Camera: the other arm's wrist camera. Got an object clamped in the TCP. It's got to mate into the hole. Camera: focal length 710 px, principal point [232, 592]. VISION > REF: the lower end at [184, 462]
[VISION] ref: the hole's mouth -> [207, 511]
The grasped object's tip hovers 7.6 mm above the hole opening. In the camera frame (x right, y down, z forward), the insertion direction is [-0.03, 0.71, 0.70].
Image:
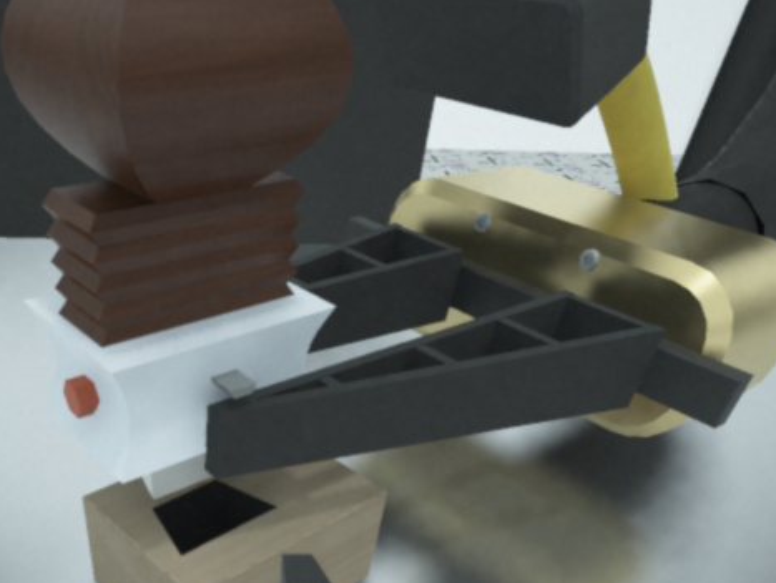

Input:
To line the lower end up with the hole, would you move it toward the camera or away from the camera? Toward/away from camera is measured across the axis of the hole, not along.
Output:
toward
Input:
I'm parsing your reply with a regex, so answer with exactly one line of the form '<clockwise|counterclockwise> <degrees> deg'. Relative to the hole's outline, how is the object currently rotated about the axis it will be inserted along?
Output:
clockwise 4 deg
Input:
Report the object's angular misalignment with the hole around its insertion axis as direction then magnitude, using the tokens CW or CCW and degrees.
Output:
CW 4
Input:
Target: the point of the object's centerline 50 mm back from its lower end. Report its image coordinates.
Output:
[178, 223]
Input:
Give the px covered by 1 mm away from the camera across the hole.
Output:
2.8
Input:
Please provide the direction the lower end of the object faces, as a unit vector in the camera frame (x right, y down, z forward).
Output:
[-0.03, 0.71, 0.70]
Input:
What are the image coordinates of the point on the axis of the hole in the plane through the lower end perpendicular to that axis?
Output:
[207, 483]
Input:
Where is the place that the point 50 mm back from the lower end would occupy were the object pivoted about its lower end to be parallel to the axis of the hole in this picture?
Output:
[179, 223]
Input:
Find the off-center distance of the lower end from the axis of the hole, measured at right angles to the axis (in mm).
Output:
9.4 mm
